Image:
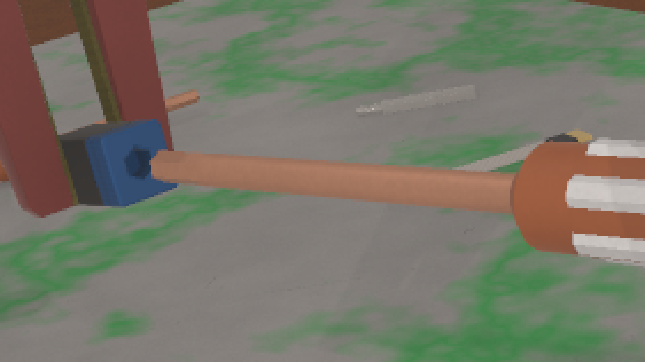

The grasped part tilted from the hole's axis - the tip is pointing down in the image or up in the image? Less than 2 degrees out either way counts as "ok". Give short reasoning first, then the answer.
Tip at (160, 166)
50 mm back along its center line: (436, 187)
If it were straight, that would be at (350, 163)
The difference has a component of 25.5 px down in the image
At about 8.71 px/mm, that's 25.5 / 8.71 = 2.9 mm
Its rear end leans asin(2.9 / 50) = 3° that way, so its tip points up in the image
=> Up
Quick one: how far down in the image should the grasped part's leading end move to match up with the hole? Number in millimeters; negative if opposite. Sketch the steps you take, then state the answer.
Tip at (160, 166), hole at (140, 163)
Gap along the axis ≈ 9.3 mm
Pushed straight in, it lands at (133, 166)
Its miss has a component of 3.1 px down in the image
Scale that way ≈ 6.85 px/mm
Offset = 3.1 / 6.85 = 0.5 mm
=> -0.5
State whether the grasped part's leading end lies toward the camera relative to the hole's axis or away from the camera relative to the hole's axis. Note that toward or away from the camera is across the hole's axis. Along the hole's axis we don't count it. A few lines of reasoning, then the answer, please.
Tip at (160, 166), hole at (140, 163)
Gap along the axis ≈ 9.3 mm
Pushed straight in, it lands at (133, 166)
Its miss has a component of 7.2 px toward the camera
Scale that way ≈ 6.24 px/mm
Offset = 7.2 / 6.24 = 1.2 mm
=> Toward
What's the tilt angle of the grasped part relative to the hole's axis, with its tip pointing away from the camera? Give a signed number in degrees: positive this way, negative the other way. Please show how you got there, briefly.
Tip at (160, 166)
50 mm back along its center line: (436, 187)
If it were straight, that would be at (350, 163)
The difference has a component of 93.5 px away from the camera
At about 7.38 px/mm, that's 93.5 / 7.38 = 12.7 mm
Its rear end leans asin(12.7 / 50) = 15° that way, so its tip points toward the camera
=> -15
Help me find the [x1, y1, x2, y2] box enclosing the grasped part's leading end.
[149, 150, 172, 181]
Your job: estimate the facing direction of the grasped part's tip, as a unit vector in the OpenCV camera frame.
[-0.63, -0.07, 0.78]
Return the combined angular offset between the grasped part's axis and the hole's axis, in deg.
15
